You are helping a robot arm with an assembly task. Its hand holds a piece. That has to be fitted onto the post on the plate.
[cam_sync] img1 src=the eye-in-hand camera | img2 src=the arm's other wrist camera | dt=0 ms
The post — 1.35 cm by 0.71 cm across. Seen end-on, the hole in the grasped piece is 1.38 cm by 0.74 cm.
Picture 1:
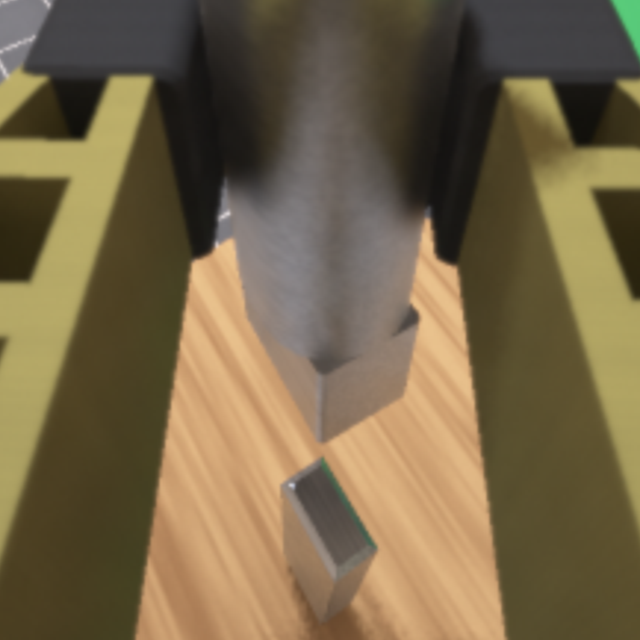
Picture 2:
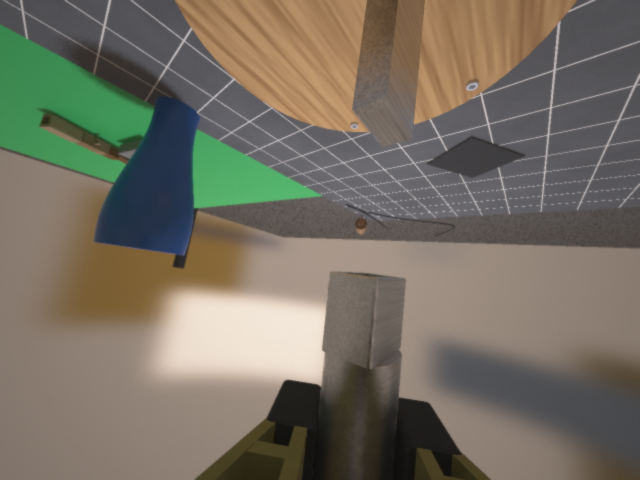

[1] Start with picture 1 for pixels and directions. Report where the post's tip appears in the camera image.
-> (328, 514)

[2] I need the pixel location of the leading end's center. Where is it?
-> (322, 352)

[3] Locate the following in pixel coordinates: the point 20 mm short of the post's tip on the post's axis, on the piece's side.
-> (335, 475)

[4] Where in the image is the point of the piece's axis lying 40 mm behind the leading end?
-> (324, 98)

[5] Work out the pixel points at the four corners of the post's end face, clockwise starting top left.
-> (290, 485), (320, 464), (368, 544), (337, 568)

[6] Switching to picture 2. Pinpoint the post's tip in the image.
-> (383, 129)

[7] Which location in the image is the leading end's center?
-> (370, 274)

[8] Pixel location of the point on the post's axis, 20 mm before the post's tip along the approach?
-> (372, 225)

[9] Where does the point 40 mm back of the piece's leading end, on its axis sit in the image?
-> (353, 463)

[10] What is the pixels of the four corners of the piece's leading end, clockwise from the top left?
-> (328, 271), (365, 272), (407, 278), (378, 278)

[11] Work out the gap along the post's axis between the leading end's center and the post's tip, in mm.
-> 29 mm

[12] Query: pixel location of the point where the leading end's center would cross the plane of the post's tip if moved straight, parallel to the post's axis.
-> (383, 157)

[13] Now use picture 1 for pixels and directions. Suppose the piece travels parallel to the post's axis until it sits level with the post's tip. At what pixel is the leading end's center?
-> (315, 431)

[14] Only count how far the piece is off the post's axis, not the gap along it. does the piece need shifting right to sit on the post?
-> yes

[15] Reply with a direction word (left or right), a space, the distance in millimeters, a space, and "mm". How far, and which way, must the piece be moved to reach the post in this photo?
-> right 1 mm

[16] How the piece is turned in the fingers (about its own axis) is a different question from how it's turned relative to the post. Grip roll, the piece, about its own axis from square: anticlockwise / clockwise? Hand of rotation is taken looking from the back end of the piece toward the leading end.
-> anticlockwise

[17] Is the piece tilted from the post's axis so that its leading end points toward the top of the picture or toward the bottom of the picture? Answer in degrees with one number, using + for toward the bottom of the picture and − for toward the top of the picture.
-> 4.3

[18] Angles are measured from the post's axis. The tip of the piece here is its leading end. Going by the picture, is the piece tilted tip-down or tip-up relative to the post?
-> tip-down

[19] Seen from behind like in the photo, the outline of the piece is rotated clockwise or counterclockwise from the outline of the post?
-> clockwise

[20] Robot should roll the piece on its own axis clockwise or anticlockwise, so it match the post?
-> anticlockwise

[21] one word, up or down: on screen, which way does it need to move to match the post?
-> down

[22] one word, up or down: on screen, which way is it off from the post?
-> up

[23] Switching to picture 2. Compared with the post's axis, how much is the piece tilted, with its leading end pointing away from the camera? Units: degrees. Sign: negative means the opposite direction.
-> -4.4

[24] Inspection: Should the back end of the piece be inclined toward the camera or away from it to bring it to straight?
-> The back end should be inclined 4.4° toward the camera.
